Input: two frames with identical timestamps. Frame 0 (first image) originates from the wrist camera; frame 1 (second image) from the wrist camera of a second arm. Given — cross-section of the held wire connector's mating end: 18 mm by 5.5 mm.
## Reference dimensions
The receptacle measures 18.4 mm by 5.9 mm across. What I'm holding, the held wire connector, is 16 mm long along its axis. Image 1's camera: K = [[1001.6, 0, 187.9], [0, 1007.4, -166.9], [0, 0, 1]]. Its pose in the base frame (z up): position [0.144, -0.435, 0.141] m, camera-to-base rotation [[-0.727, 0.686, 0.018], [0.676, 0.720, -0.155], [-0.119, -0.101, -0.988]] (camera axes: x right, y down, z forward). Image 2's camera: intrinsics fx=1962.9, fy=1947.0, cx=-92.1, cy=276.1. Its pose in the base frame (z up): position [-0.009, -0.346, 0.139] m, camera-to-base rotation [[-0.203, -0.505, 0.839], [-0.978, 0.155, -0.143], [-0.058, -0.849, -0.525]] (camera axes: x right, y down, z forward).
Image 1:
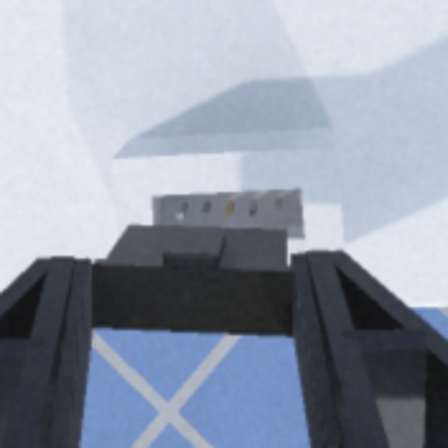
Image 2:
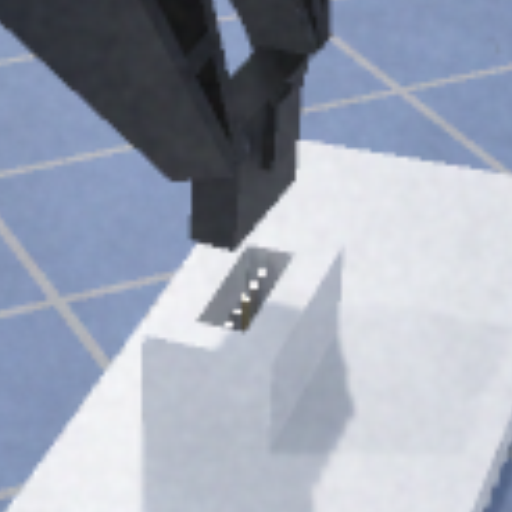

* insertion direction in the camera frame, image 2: [0.06, 0.85, 0.52]
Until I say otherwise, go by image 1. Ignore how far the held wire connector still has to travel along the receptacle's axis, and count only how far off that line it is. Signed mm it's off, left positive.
1.1 mm
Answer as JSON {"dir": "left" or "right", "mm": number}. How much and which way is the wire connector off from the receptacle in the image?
{"dir": "left", "mm": 1.1}
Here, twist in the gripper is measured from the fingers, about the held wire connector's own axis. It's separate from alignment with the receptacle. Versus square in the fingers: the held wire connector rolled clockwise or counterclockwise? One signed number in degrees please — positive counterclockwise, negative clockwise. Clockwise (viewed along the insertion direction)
-1
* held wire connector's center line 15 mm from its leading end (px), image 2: x=250, y=96
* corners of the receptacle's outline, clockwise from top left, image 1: x=151, y=195, x=300, y=188, x=305, y=239, x=154, y=245
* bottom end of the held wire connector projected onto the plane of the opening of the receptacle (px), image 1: x=214, y=228
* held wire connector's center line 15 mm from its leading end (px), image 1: x=192, y=295
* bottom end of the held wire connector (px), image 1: x=207, y=251
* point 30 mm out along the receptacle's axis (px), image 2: x=255, y=54
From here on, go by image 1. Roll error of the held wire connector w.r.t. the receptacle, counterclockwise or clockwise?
clockwise
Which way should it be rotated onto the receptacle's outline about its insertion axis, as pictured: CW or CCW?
CCW
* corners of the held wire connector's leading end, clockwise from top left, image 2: x=251, y=172, x=295, y=182, x=234, y=253, x=189, y=242
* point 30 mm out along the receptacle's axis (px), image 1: x=201, y=307
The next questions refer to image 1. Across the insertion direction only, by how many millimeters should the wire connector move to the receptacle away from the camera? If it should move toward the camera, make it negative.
-1.8 mm
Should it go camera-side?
Yes.
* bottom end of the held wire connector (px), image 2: x=243, y=211
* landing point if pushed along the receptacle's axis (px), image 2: x=241, y=278
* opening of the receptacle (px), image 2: x=246, y=287
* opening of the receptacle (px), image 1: x=227, y=217
